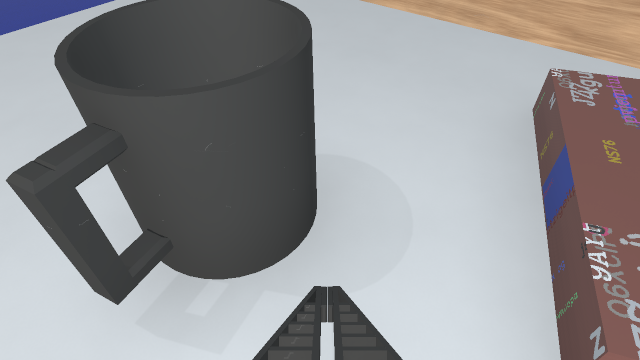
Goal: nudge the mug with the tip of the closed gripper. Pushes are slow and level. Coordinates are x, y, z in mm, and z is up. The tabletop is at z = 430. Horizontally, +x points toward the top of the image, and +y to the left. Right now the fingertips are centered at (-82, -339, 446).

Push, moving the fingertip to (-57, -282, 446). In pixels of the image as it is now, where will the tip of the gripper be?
(190, 241)

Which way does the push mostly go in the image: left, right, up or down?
left

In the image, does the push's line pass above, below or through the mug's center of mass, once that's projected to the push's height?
Below it

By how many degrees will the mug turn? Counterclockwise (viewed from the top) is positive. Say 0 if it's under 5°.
-18
